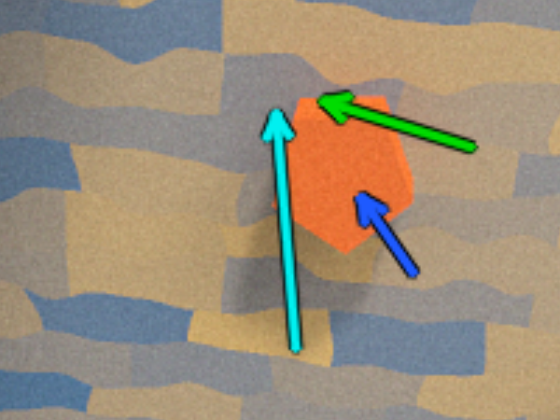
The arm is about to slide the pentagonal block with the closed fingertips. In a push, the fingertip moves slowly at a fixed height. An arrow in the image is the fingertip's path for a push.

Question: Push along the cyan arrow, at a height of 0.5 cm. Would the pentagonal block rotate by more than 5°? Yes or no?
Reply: Yes
